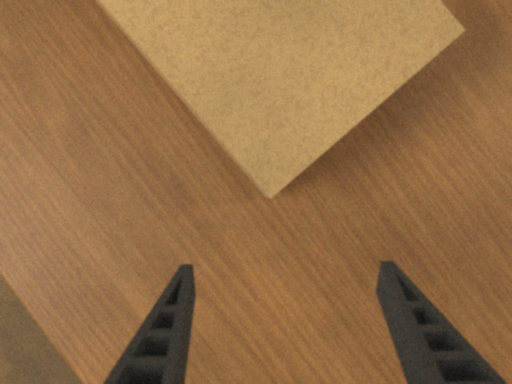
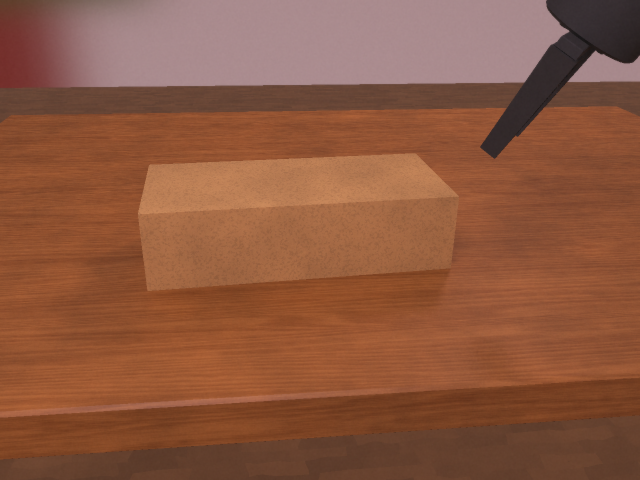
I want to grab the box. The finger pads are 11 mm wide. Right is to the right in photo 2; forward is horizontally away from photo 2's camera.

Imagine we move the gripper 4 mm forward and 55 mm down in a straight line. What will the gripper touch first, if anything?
Nothing
